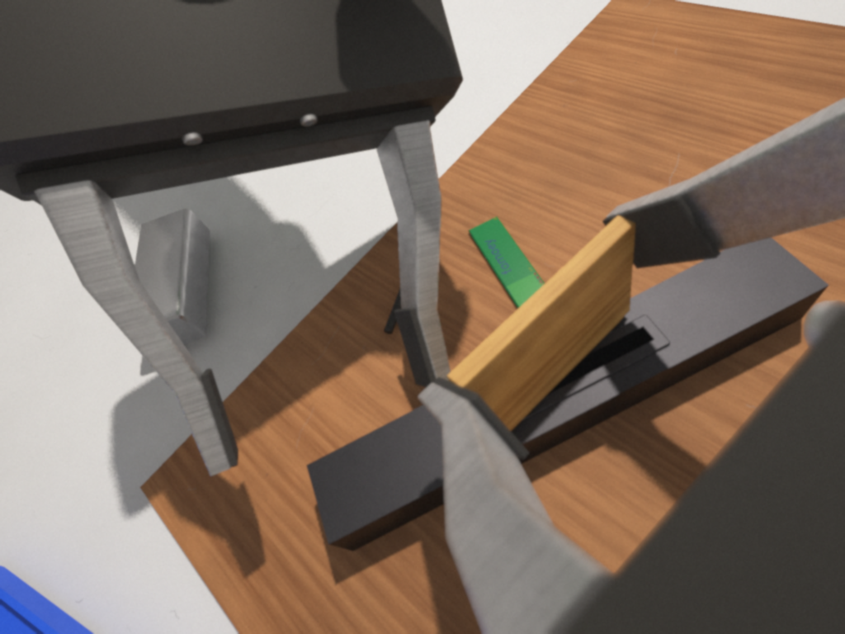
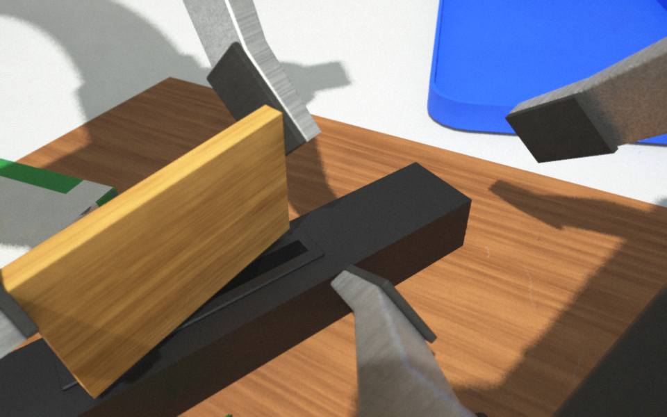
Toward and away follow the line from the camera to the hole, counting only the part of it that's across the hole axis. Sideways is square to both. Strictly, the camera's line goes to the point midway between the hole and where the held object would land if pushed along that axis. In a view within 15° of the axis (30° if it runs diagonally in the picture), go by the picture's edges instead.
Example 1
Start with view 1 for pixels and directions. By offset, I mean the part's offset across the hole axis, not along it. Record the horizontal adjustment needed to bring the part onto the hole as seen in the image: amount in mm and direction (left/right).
0.8 mm right

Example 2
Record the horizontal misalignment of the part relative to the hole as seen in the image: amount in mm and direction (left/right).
0.8 mm left

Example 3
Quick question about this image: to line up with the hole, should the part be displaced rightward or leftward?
It should be displaced rightward.

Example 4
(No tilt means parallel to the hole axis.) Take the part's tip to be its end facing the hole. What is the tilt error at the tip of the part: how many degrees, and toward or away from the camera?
5° toward the camera

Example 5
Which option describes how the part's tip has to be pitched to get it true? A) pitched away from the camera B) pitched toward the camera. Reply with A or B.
A

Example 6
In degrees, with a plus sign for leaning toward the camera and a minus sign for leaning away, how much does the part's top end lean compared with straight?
-5°

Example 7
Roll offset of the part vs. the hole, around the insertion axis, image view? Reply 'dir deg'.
ccw 18

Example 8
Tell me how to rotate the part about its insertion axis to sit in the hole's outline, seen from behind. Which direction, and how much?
Clockwise, 18 degrees

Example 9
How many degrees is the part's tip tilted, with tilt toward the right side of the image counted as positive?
3°

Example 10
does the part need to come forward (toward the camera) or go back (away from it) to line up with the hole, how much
forward, 1.3 mm

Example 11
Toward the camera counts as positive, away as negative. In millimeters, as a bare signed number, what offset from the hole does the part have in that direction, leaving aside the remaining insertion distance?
-1.3
